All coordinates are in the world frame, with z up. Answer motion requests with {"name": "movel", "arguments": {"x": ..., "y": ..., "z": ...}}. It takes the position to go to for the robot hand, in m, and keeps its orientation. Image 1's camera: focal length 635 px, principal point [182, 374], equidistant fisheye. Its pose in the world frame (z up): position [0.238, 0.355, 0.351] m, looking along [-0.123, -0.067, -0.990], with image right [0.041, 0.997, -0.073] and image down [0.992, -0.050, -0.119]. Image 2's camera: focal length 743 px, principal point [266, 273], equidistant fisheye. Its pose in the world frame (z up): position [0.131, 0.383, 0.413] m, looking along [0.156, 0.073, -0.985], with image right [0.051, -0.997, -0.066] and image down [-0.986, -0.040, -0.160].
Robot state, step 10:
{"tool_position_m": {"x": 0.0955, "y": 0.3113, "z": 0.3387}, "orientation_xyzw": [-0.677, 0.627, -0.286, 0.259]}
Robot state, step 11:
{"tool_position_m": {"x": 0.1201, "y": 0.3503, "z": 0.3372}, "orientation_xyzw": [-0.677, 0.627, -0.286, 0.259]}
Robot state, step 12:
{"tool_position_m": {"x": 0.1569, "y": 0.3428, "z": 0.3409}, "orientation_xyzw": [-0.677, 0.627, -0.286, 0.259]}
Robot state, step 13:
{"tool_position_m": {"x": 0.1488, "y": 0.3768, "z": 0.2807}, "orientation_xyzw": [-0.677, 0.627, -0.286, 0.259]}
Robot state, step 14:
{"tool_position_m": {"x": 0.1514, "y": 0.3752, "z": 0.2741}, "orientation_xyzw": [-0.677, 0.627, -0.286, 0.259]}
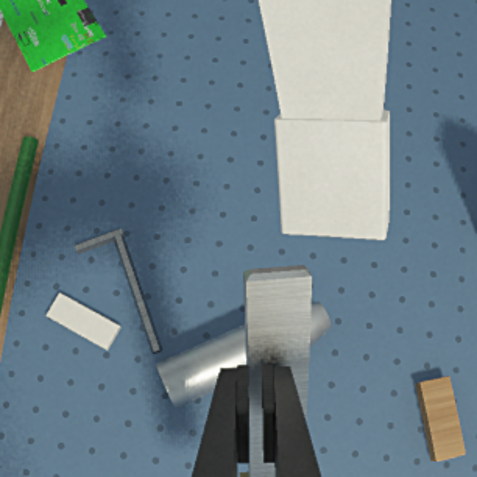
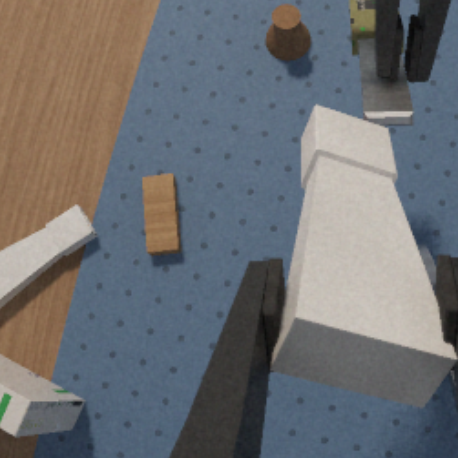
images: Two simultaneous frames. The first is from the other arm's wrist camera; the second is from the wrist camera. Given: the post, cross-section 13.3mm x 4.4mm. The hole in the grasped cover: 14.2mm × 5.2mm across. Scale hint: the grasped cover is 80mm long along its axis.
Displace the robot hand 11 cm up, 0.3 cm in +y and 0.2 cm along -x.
{"name": "movel", "arguments": {"x": 0.1494, "y": 0.3782, "z": 0.3841}}
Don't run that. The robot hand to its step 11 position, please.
{"name": "movel", "arguments": {"x": 0.1201, "y": 0.3503, "z": 0.3372}}
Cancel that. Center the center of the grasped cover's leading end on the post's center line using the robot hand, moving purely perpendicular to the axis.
{"name": "movel", "arguments": {"x": 0.1514, "y": 0.3634, "z": 0.2741}}
